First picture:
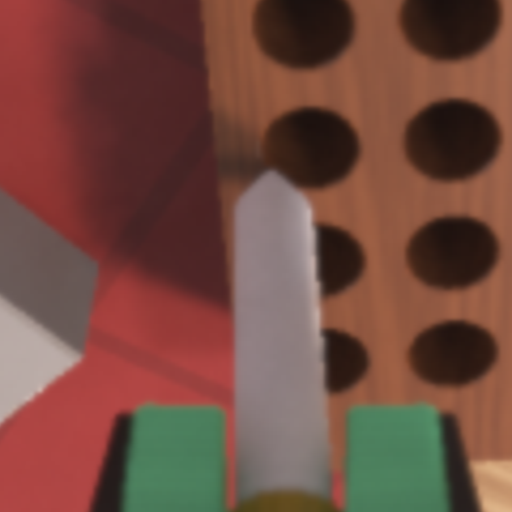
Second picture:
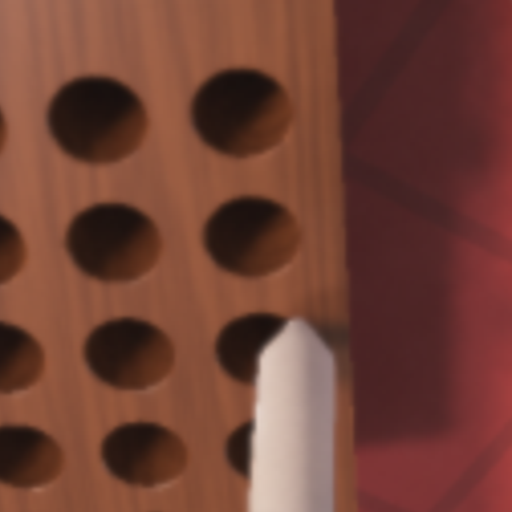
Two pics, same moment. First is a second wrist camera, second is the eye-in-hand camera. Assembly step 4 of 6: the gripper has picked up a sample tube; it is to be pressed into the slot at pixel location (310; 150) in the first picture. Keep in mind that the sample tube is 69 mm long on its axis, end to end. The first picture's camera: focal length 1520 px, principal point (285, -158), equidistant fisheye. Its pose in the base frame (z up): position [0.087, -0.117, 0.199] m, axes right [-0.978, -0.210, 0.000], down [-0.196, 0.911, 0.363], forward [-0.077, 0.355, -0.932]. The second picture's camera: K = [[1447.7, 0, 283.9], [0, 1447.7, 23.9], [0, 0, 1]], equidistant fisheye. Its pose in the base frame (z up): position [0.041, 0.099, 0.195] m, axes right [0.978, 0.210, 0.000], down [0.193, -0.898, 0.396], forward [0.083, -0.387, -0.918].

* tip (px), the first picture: (271, 178)
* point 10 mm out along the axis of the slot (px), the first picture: (311, 194)
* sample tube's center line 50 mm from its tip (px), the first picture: (281, 444)
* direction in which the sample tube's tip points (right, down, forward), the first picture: [-0.03, -0.34, 0.94]
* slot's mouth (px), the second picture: (261, 351)
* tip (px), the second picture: (298, 326)
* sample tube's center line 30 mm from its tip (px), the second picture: (293, 477)
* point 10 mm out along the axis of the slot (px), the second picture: (260, 396)
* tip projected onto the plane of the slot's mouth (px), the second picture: (298, 325)
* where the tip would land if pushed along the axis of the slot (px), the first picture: (271, 178)
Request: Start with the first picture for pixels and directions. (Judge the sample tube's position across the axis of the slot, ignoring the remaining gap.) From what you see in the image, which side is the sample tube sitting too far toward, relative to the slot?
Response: The left
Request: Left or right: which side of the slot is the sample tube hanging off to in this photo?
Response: left
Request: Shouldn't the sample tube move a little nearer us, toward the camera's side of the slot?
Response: Yes
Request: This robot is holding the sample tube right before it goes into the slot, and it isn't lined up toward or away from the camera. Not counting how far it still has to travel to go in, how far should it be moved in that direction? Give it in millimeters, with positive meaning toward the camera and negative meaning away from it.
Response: +4.3 mm
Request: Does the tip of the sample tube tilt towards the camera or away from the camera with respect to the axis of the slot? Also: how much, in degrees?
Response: away, 1.1°
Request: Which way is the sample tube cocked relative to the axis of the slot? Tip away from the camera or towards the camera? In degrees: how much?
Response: away, 1.1°
